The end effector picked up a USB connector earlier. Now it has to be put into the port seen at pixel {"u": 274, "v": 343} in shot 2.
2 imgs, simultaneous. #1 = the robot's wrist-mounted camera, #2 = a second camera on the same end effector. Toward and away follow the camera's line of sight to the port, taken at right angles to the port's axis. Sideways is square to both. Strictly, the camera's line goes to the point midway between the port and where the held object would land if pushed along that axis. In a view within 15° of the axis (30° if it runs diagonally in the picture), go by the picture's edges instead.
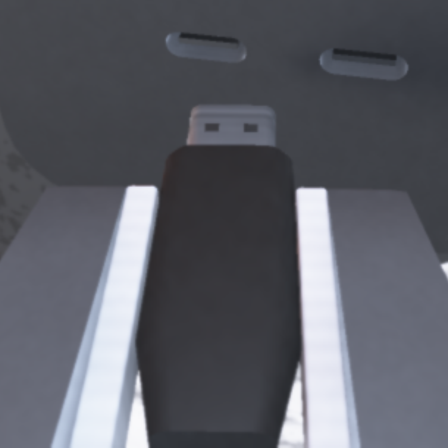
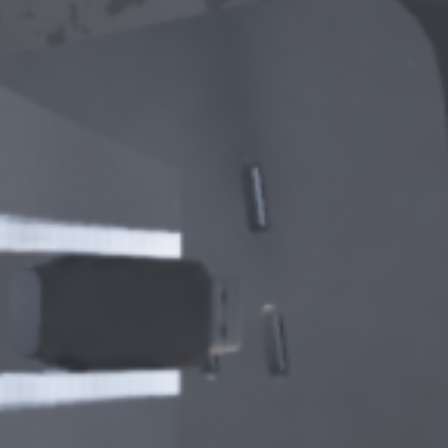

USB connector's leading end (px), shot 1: (233, 112)
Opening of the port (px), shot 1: (205, 47)
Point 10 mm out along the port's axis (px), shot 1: (177, 105)
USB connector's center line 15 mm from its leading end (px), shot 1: (225, 243)
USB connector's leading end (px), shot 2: (234, 314)
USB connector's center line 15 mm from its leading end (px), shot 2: (137, 313)
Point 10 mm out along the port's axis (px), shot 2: (214, 361)
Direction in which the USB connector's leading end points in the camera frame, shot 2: [0.57, 0.03, 0.82]
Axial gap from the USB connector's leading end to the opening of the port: 7.8 mm
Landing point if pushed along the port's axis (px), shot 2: (281, 301)
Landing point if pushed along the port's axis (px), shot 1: (249, 66)
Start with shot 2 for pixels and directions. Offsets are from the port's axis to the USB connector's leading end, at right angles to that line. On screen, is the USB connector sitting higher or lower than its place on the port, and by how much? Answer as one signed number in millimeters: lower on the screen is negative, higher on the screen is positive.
+4.4 mm
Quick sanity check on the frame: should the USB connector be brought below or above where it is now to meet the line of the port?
Below
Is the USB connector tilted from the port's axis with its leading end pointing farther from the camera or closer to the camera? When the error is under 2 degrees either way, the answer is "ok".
Farther
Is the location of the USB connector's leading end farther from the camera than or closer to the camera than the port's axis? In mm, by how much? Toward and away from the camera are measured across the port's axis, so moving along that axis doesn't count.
2.9 mm closer
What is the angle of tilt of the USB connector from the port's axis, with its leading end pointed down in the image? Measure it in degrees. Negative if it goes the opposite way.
+10.1
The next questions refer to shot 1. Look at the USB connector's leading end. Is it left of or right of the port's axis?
Right
